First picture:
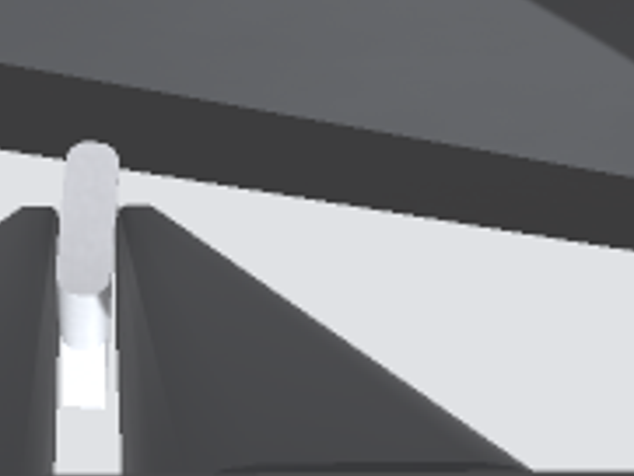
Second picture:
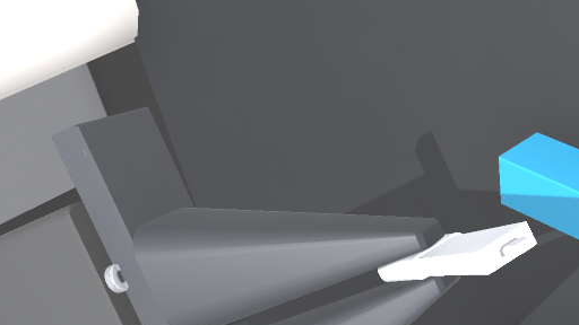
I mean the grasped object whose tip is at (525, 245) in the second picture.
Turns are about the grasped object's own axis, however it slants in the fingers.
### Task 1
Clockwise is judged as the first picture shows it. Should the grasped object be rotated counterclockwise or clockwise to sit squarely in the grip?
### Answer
Counterclockwise
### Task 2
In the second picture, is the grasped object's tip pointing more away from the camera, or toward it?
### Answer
Toward
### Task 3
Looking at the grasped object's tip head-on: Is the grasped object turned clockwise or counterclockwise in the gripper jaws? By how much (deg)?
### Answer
5 degrees counterclockwise
